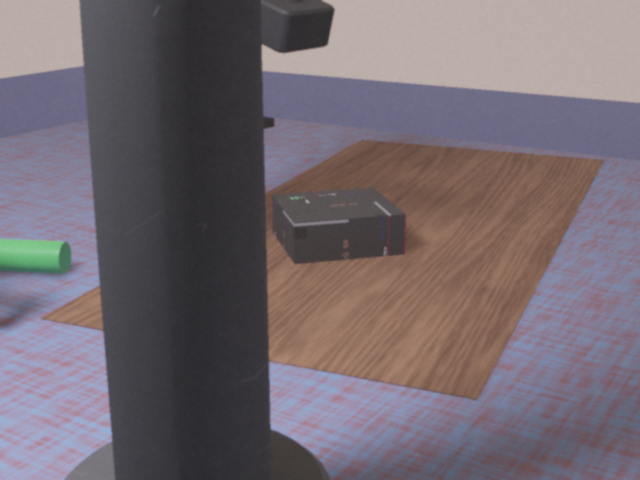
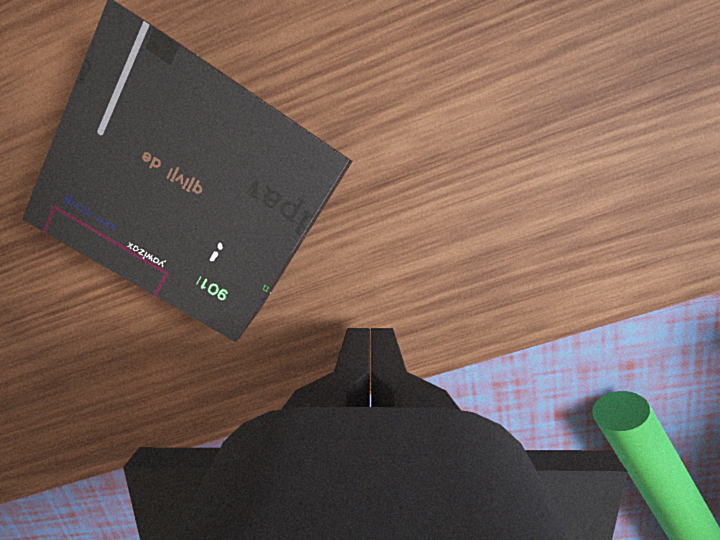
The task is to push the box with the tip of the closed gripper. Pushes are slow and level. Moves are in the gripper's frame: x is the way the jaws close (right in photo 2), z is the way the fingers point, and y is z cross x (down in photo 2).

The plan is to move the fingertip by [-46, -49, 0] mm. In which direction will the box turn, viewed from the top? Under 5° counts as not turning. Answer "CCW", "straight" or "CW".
straight

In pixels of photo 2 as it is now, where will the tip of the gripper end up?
[220, 215]

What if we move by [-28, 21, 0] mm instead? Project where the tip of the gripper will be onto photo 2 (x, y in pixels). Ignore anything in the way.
[291, 409]

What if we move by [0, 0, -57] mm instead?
[371, 504]

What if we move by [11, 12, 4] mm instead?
[401, 384]
